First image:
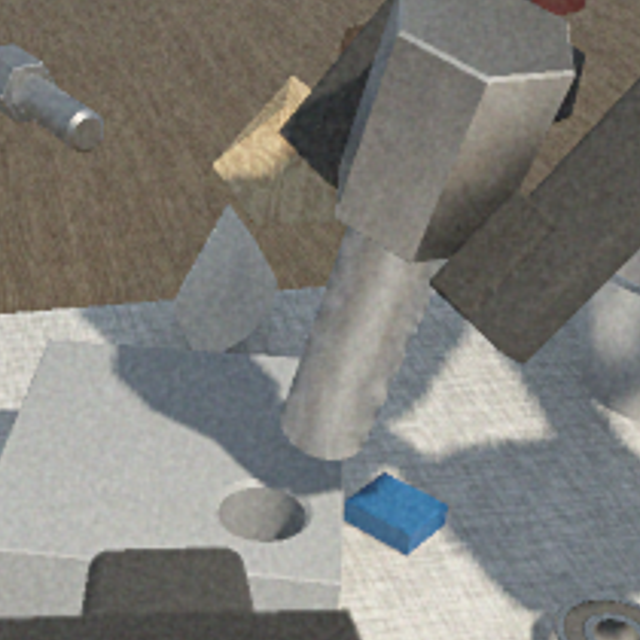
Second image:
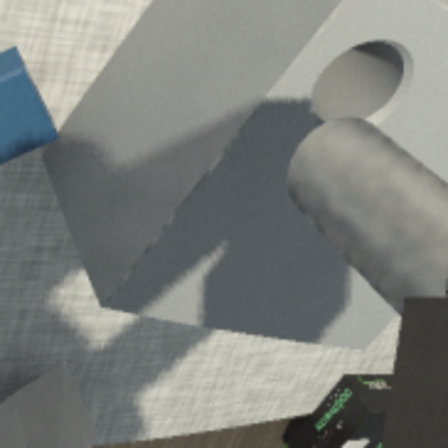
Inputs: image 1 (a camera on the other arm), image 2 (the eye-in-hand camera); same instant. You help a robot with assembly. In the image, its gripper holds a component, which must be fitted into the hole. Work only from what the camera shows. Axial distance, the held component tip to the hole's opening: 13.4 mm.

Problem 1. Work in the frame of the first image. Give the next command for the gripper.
Tilt the component's rear end 10.4° left and 12.1° farther from the camera, pivoting on its tip. Move the component 9 mm left and 8 mm closer to the camera. Then slide it straight in.
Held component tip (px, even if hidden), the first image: (320, 432)
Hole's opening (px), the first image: (262, 509)
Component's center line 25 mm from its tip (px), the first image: (360, 336)
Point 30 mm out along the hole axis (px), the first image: (273, 374)
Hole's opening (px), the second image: (362, 88)
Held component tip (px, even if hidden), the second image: (333, 163)
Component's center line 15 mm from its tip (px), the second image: (384, 211)
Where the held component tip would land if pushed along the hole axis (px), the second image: (293, 107)
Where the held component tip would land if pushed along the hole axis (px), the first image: (314, 489)

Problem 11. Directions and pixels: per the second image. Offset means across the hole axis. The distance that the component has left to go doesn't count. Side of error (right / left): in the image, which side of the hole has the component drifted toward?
Left

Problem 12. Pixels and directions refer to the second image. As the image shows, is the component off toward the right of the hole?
No
